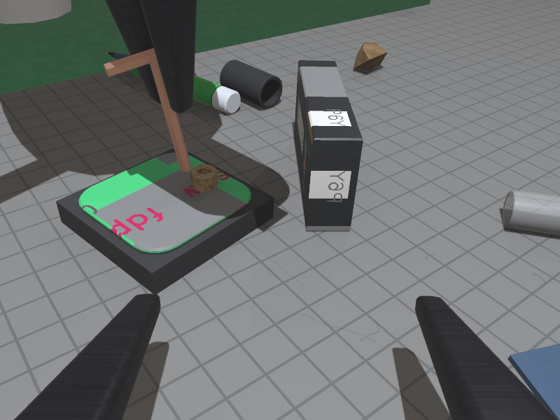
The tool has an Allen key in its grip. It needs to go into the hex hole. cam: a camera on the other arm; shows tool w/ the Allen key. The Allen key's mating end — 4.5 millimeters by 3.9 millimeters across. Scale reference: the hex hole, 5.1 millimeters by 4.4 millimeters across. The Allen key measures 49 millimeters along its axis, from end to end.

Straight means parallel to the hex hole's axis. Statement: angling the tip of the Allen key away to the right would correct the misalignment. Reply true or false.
false

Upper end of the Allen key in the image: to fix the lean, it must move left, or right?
right

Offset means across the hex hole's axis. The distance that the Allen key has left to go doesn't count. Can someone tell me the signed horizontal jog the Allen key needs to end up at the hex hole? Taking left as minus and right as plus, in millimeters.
+6.6 mm

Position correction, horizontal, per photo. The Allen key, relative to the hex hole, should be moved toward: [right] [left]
Right

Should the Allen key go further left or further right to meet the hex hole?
right

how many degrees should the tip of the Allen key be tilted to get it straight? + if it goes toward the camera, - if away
+4.1°
